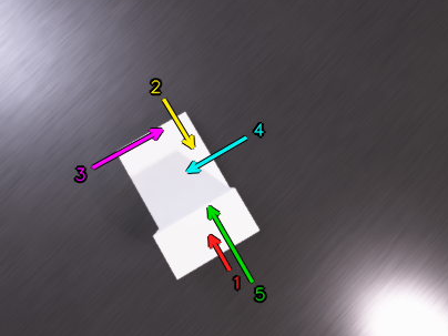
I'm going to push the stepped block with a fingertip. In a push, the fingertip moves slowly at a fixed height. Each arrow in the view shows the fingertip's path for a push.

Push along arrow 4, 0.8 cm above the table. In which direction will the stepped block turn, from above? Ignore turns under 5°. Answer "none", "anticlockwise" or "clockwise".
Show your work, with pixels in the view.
The push goes from [245, 137] to [188, 171].
In the view, it goes mostly left.
The center of mass is at [193, 207].
The push's line passes above the center of mass.
Pushing left, above the center of mass, turns it counterclockwise.
Answer: anticlockwise
